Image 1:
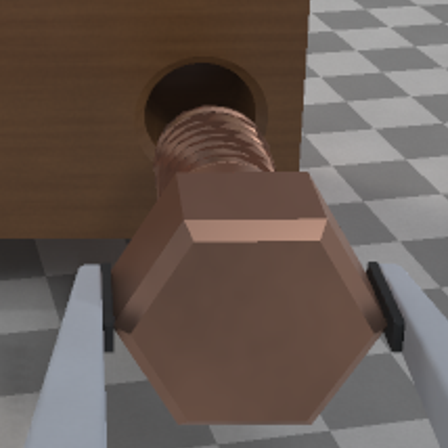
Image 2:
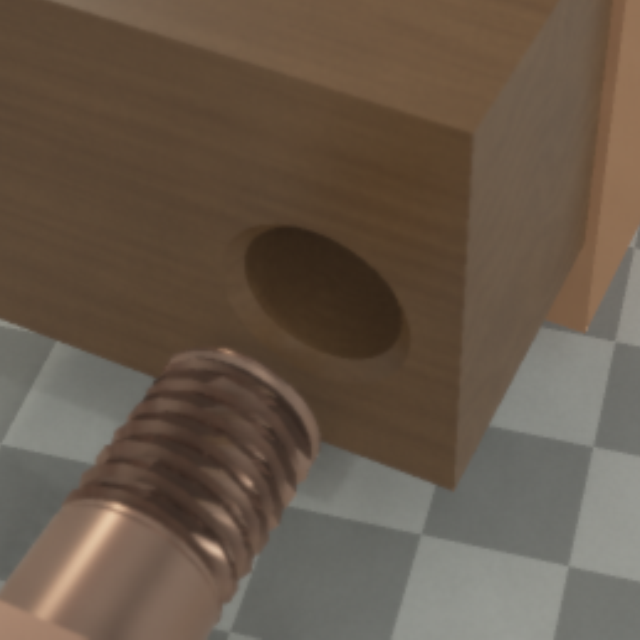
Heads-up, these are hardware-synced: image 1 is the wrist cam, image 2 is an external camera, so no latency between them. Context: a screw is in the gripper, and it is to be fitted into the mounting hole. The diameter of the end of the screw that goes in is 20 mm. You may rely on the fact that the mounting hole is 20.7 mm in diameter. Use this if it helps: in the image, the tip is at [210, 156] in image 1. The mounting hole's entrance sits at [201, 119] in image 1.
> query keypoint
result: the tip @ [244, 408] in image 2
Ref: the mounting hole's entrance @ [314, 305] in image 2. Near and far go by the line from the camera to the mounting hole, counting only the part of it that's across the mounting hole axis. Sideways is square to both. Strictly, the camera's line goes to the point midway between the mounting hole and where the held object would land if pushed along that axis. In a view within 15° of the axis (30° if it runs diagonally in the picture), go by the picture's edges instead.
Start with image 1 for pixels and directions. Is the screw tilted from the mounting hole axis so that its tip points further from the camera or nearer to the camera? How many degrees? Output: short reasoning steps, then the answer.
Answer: Tip at [210, 156]
50 mm back along its center line: [247, 316]
If it were straight, that would be at [248, 316]
The difference has a component of 0.1 px further from the camera
At about 6.5 px/mm, that's 0.1 / 6.5 = 0.0 mm
Its tail end leans asin(0.0 / 50) = 0° that way
So: 0°

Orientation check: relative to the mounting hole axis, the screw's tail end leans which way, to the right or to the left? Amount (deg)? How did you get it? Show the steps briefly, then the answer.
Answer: Tip at [210, 156]
50 mm back along its center line: [247, 316]
If it were straight, that would be at [248, 316]
The difference has a component of 0.7 px to the left
At about 7.61 px/mm, that's 0.7 / 7.61 = 0.1 mm
Its tail end leans asin(0.1 / 50) = 0° that way
So: 0°
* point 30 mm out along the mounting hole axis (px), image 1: [218, 192]
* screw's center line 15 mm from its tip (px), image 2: [173, 512]
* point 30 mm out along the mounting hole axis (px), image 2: [182, 501]
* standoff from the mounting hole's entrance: 16.7 mm
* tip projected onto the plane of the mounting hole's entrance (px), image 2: [314, 304]
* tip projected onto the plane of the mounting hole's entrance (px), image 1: [201, 118]
